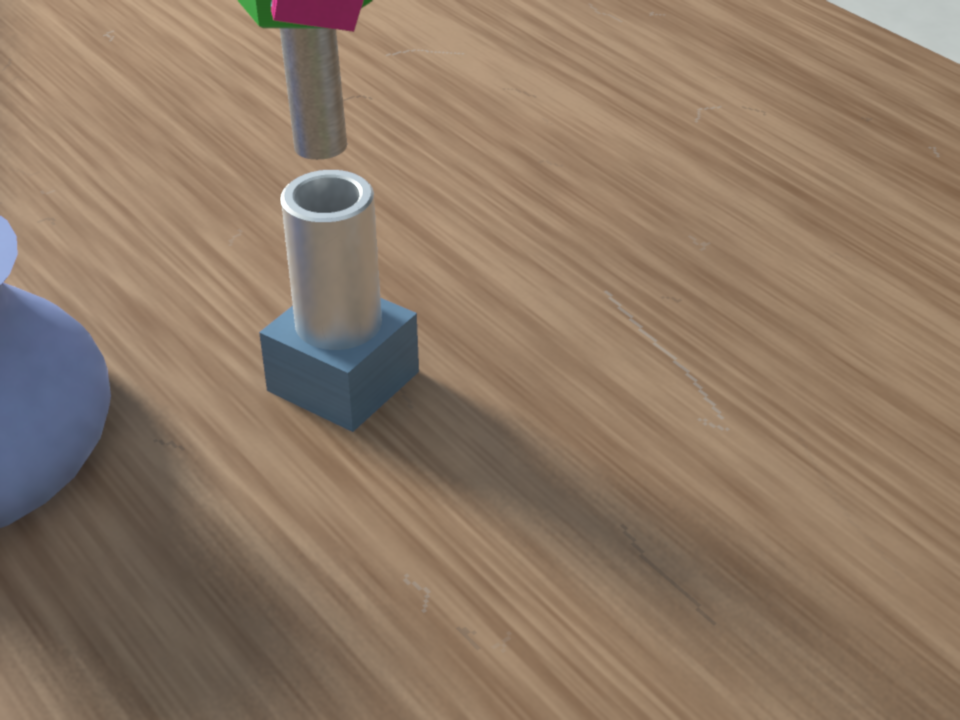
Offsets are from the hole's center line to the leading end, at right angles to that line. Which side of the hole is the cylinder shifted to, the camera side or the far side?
The camera side, 4.7 mm.
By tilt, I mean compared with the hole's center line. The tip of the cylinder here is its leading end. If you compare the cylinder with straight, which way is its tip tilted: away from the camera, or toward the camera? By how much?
Toward the camera, 2 degrees
